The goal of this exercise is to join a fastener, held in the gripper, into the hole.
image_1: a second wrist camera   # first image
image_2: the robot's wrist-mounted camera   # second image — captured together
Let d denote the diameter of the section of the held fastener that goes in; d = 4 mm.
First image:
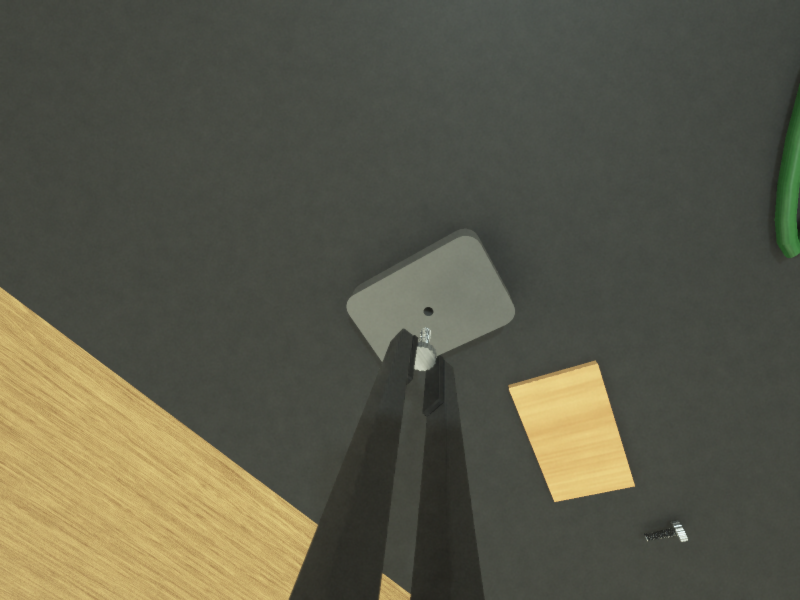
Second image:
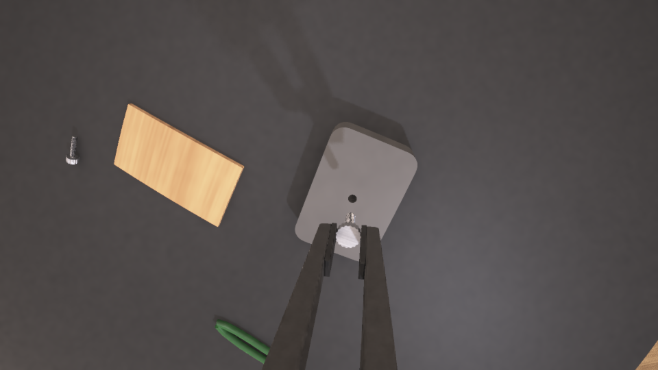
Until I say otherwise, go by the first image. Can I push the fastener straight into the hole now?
Yes. It's lined up and straight, so slide it straight in.
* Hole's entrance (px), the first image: x=428, y=311
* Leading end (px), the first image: x=426, y=331
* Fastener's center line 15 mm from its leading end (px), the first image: x=422, y=353
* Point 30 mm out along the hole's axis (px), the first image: x=424, y=347
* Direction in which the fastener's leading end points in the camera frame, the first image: [0.14, -0.41, 0.90]
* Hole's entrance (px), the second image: x=352, y=198
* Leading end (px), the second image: x=350, y=216
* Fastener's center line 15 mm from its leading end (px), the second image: x=348, y=232
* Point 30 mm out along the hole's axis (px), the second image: x=349, y=229
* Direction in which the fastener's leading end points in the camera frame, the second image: [0.11, -0.33, 0.94]
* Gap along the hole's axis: 19 mm
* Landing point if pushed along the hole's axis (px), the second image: x=352, y=198
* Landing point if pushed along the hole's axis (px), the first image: x=428, y=311
